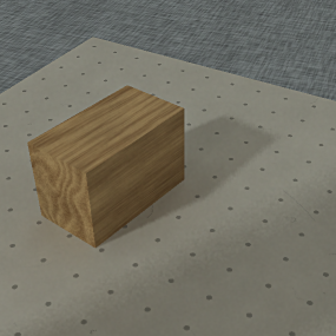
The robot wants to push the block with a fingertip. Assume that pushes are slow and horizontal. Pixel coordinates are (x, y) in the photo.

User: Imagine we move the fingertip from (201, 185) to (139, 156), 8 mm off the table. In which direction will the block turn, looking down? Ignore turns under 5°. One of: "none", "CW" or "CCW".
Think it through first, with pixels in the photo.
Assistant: In the photo, it goes mostly left.
The center of mass is at (112, 162). Projected to the push's height, it's at (114, 186).
The push's line passes above the center of mass.
Pushing left, above the center of mass, turns it counterclockwise.
Answer: CCW
